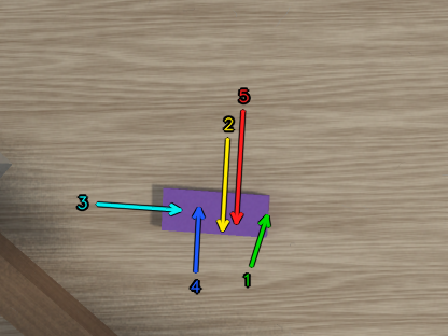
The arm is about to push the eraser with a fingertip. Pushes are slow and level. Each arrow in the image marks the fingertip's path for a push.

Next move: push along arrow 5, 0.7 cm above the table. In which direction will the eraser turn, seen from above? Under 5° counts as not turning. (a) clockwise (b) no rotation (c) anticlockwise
a
